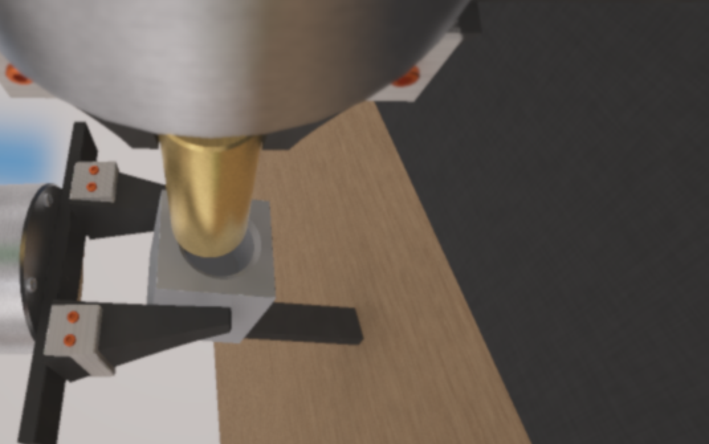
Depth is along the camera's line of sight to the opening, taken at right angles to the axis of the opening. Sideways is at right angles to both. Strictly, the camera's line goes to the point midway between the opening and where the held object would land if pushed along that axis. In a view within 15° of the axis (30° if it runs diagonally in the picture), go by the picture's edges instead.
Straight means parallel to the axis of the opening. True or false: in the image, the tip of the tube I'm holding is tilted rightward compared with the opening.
True

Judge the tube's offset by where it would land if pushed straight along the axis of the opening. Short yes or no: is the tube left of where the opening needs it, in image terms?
Yes

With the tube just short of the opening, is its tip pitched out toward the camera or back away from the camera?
Back away from the camera
